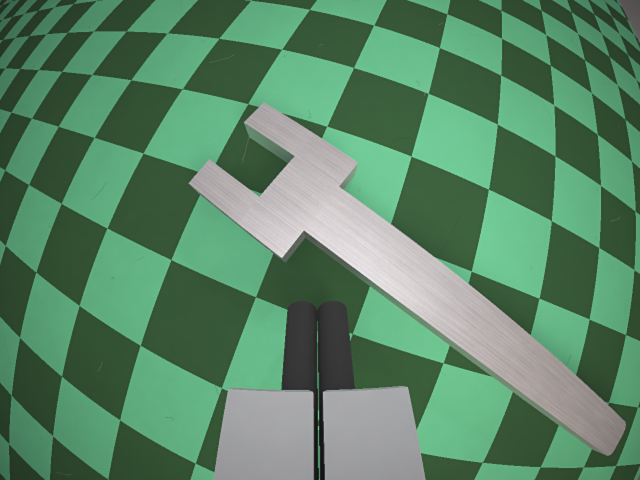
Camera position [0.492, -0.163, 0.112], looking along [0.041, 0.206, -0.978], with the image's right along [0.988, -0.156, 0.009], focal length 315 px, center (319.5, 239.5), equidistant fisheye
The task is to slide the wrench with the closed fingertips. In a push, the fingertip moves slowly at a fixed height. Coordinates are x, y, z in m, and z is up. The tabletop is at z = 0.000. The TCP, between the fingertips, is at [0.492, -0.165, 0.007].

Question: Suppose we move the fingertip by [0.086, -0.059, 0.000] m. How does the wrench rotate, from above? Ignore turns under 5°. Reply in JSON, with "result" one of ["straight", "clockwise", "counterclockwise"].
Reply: {"result": "straight"}
